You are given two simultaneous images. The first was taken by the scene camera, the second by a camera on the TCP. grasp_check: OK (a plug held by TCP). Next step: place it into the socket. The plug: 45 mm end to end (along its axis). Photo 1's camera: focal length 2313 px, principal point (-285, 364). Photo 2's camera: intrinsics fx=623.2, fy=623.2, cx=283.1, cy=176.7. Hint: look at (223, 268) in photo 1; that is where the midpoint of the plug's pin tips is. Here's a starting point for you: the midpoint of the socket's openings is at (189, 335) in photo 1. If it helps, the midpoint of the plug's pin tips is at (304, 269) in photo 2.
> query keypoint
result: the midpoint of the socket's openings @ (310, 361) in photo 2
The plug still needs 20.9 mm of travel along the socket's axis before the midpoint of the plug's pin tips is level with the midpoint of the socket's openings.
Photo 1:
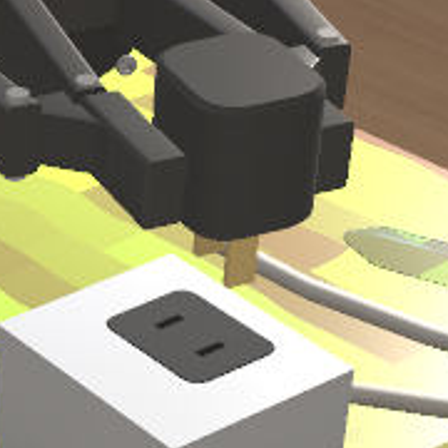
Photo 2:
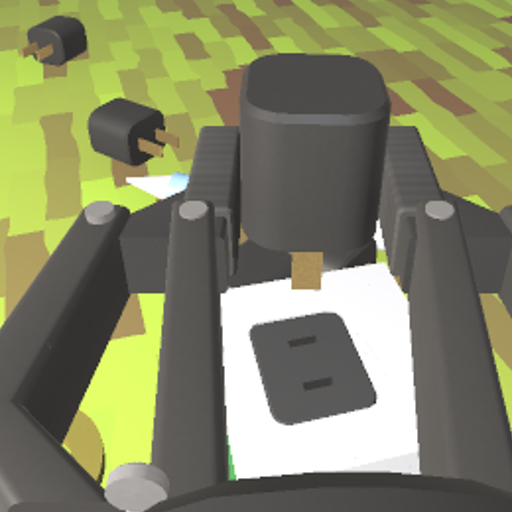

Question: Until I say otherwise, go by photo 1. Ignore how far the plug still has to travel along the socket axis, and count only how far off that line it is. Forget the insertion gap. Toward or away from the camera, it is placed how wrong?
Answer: Too much toward the camera

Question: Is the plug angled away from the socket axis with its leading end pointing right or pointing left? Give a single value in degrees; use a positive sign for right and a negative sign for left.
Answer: 1

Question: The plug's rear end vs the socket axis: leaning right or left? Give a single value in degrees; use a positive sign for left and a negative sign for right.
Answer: 1

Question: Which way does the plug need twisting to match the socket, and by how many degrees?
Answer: Counterclockwise, 14°

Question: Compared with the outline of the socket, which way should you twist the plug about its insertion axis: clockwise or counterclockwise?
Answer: Twist it counterclockwise.

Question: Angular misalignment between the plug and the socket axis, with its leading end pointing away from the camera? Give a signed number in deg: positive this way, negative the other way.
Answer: 1

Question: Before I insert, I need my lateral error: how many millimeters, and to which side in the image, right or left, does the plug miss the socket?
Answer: 5 mm, right

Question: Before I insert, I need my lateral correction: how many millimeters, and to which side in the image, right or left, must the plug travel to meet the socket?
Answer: 5 mm, left

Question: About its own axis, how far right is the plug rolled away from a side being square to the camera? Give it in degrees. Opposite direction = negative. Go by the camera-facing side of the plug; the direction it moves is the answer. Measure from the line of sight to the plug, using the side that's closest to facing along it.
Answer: 31
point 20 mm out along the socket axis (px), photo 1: (197, 254)
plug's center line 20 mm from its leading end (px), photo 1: (230, 183)
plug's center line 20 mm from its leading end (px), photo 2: (308, 195)
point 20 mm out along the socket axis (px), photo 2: (312, 298)
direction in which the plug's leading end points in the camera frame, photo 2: [-0.02, 0.84, 0.54]
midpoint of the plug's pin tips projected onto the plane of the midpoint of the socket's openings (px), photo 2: (303, 334)
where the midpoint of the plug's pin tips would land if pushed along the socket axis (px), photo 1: (214, 354)

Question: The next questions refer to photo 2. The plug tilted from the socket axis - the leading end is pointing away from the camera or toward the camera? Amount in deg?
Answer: toward, 1°
